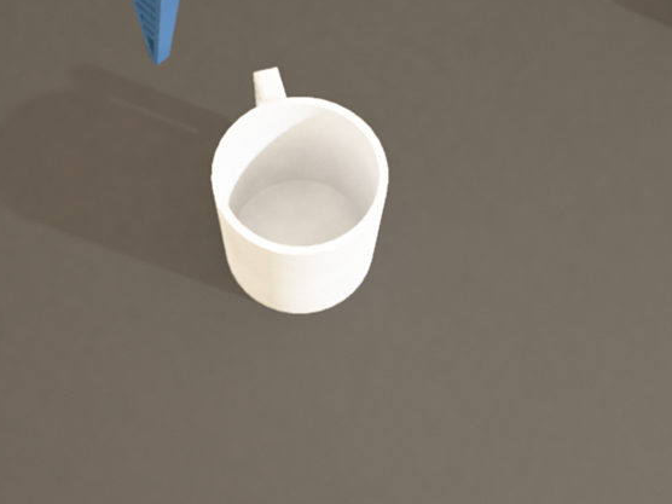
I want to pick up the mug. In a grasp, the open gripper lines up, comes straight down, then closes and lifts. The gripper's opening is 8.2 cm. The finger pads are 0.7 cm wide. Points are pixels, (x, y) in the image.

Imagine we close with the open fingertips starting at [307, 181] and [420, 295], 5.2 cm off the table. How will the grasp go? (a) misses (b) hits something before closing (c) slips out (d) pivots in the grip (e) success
e
